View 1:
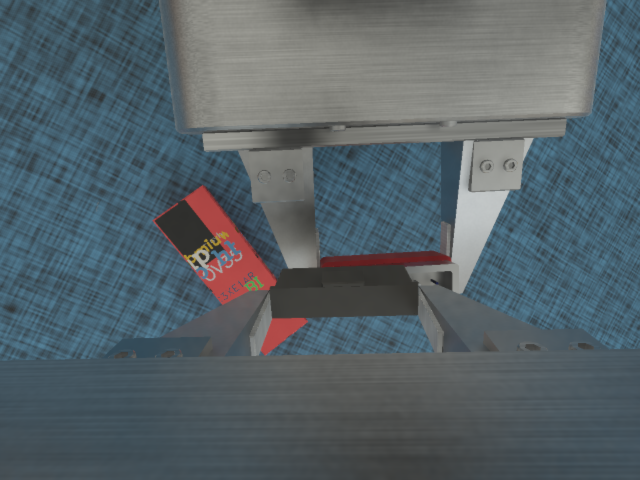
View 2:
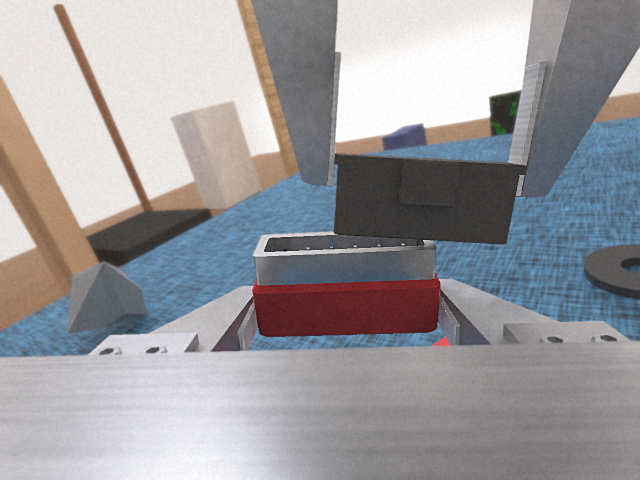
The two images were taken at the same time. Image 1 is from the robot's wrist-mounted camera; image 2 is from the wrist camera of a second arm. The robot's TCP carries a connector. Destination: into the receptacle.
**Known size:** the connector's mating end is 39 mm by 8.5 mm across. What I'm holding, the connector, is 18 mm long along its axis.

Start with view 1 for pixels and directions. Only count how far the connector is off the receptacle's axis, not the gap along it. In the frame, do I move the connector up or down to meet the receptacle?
down
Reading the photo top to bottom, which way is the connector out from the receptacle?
Toward the top
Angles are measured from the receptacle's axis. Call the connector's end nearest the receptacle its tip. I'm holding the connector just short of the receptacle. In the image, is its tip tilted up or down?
Up
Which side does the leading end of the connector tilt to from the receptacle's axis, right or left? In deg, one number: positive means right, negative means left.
6
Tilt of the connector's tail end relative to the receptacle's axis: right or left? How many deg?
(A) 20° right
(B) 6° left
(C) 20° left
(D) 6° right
B
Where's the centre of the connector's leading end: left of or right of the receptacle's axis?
Left
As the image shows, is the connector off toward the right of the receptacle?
No
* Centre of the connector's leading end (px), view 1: (342, 278)
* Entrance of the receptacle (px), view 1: (394, 287)
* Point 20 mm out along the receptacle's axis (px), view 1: (412, 303)
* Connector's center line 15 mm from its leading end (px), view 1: (343, 298)
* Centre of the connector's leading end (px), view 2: (416, 235)
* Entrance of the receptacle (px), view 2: (343, 241)
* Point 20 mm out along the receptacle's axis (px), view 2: (339, 162)
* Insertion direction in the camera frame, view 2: [0.06, 0.91, 0.41]
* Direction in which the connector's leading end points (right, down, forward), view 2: [-0.05, 0.96, 0.27]
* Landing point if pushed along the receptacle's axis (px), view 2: (415, 246)
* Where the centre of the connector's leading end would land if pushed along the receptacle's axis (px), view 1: (341, 277)
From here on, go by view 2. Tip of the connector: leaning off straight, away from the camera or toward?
Toward
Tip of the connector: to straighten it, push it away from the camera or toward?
Away
